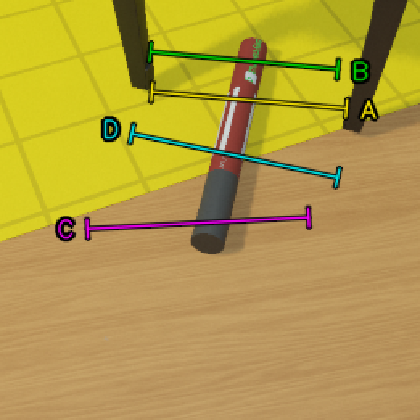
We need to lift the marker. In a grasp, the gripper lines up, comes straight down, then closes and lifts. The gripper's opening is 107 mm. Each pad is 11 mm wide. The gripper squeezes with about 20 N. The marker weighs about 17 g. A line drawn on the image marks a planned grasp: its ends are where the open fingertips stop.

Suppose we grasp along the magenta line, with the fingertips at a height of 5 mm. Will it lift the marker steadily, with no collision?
Yes.
